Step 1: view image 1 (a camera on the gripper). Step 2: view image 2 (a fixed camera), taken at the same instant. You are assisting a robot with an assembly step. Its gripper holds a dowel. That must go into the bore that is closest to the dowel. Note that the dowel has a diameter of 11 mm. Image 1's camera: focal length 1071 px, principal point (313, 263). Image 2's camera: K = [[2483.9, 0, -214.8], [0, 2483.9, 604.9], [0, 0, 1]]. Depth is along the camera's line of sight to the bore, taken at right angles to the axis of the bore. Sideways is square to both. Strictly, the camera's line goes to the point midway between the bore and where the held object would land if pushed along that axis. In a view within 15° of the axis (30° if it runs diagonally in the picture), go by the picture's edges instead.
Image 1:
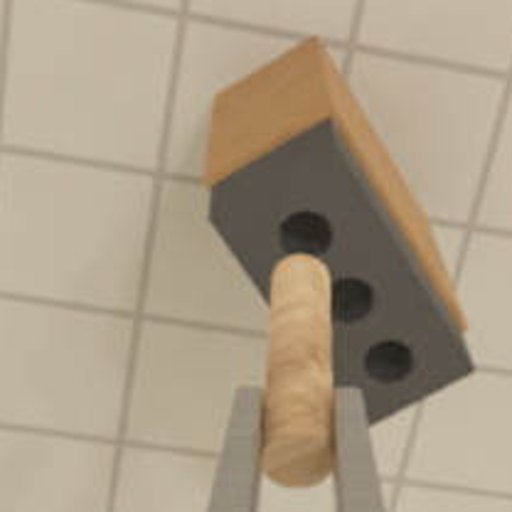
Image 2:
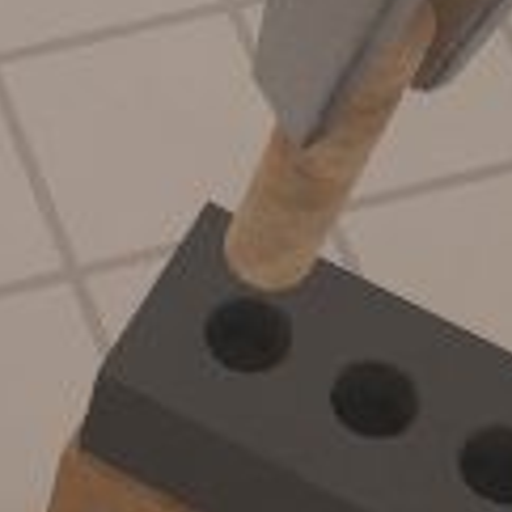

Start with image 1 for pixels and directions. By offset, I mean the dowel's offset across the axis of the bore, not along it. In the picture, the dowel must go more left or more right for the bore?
More right
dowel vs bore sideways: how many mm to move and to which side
1.8 mm, right
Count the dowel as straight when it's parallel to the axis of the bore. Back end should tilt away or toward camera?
toward
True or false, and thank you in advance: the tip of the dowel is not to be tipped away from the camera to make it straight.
False
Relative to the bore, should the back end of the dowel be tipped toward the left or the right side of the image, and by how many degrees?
Toward the right side, 3 degrees
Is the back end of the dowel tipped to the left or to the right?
left
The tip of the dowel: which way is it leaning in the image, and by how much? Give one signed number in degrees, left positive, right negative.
-3°
